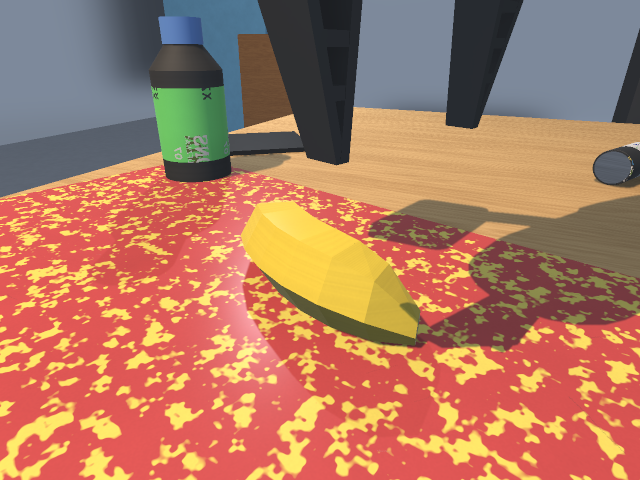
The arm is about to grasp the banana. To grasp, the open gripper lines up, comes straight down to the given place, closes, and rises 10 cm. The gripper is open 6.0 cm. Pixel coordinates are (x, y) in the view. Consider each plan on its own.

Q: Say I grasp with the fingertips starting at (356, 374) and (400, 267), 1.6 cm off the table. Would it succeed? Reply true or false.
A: false

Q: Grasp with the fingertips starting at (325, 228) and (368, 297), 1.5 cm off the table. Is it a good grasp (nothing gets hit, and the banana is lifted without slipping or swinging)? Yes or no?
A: No
